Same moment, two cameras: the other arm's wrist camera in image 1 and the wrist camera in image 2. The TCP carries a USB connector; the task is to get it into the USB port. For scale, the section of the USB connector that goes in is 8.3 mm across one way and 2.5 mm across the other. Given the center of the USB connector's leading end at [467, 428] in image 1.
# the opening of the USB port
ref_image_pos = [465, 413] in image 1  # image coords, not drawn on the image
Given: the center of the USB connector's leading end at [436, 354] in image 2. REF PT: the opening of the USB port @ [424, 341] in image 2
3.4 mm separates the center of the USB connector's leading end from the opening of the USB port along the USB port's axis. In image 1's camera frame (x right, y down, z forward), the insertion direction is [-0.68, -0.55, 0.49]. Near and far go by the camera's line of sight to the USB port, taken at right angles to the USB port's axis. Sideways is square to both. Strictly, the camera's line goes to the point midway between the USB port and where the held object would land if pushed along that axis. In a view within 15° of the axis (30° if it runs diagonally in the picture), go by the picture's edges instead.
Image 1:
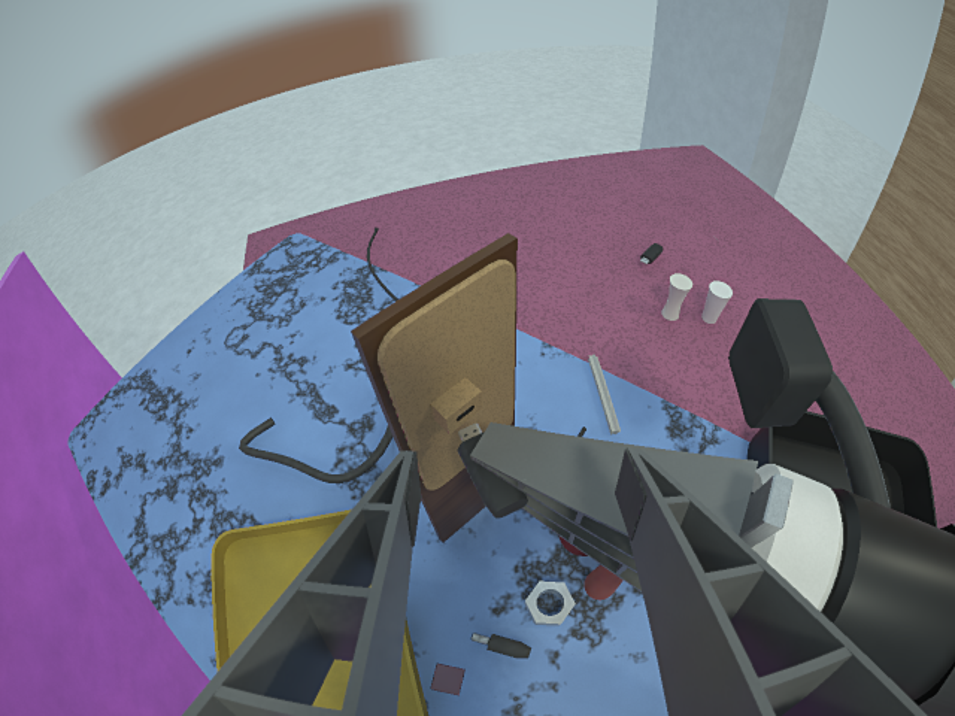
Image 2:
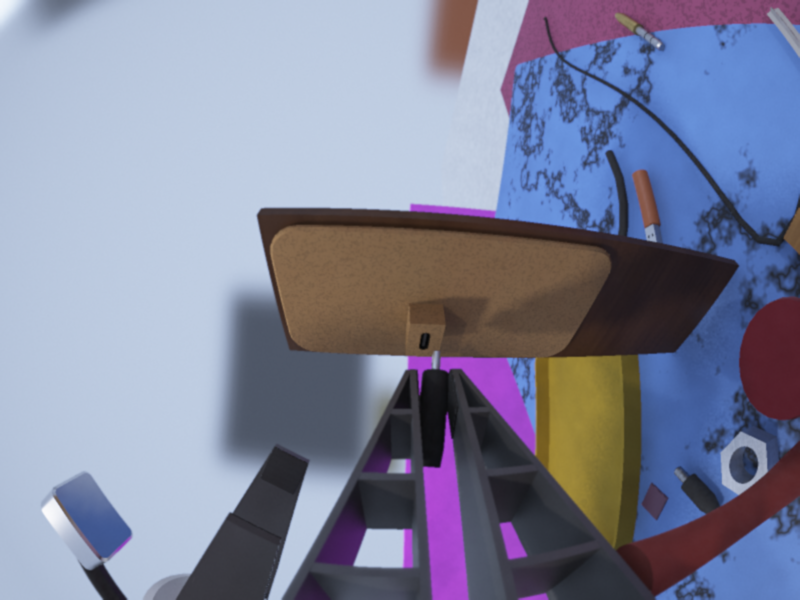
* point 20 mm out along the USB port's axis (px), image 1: [503, 447]
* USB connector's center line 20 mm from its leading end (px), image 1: [490, 470]
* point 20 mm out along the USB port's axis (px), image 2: [428, 394]
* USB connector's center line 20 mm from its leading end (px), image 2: [432, 414]
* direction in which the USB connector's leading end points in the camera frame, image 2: [0.10, -0.88, 0.47]
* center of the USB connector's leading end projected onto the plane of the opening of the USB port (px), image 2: [435, 346]
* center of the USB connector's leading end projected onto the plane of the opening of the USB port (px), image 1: [461, 422]

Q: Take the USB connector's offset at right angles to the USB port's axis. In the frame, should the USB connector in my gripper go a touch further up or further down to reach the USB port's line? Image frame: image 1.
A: up

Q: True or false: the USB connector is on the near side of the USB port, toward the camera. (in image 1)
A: False

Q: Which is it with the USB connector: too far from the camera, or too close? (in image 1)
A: Too far from the camera, 3.1 mm.

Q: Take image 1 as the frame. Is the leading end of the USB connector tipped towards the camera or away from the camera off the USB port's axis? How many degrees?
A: 11 deg away

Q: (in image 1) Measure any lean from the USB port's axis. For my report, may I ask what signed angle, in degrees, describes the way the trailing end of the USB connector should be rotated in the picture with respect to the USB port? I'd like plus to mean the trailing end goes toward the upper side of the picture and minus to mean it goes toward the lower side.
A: +16°

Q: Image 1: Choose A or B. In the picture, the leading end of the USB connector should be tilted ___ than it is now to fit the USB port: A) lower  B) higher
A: A

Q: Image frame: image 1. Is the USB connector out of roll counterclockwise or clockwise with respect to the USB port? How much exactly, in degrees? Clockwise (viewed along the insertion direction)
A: 4 deg counterclockwise

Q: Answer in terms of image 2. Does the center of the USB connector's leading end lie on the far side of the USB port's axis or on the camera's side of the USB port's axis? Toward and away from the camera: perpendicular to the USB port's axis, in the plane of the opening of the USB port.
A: far side
